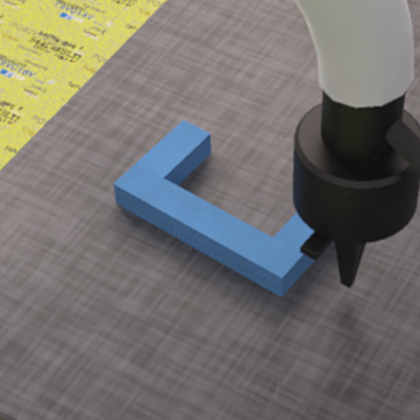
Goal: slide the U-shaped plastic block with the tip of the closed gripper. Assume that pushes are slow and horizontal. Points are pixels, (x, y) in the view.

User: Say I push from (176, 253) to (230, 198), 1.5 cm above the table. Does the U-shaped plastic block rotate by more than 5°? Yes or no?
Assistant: No
